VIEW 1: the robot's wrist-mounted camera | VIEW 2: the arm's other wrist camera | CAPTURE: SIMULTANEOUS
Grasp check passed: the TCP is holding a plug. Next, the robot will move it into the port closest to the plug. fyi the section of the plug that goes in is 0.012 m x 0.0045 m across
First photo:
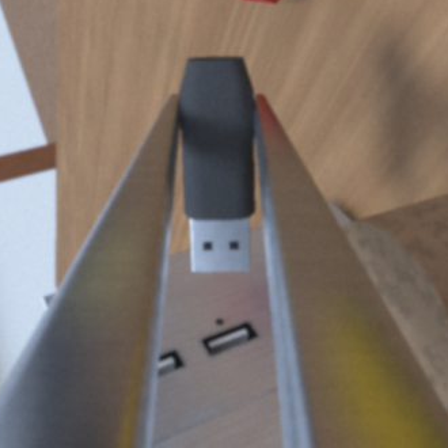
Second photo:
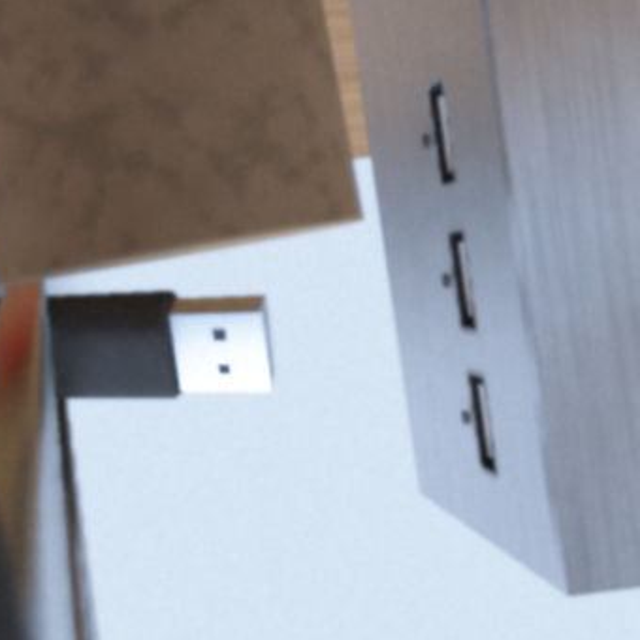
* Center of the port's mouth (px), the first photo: (229, 338)
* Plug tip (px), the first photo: (221, 267)
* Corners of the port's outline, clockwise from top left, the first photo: (200, 340), (248, 321), (259, 336), (210, 356)
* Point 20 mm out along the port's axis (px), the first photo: (230, 273)
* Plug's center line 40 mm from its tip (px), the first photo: (216, 75)
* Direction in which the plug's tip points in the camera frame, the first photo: [0.03, 0.98, 0.20]
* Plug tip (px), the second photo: (269, 342)
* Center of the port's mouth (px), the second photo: (462, 280)
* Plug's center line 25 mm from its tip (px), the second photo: (85, 346)
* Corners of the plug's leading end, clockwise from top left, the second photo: (266, 293), (275, 372), (271, 391), (262, 310)
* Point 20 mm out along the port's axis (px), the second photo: (305, 306)
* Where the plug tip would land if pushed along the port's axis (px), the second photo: (475, 309)
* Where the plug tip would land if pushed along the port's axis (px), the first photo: (221, 353)
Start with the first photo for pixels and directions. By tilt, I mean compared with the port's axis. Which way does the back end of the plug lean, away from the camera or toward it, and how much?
Away from the camera, 19 degrees.
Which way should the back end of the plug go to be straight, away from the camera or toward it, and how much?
Toward the camera, 19 degrees.
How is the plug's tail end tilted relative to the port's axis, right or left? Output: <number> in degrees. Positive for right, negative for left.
-2
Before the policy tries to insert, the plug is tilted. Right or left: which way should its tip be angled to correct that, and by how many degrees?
Left, 2 degrees
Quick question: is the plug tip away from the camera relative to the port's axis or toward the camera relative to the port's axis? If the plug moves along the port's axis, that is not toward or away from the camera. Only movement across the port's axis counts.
Toward
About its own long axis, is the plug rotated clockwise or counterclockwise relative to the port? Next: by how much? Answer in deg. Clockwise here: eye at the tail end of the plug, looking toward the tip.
Clockwise, 26°
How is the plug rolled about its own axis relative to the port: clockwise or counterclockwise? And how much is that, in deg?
Clockwise, 26°
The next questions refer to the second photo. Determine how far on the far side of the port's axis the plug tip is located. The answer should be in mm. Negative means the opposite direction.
-2.8
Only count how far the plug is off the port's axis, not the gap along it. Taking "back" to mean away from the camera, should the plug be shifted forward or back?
back
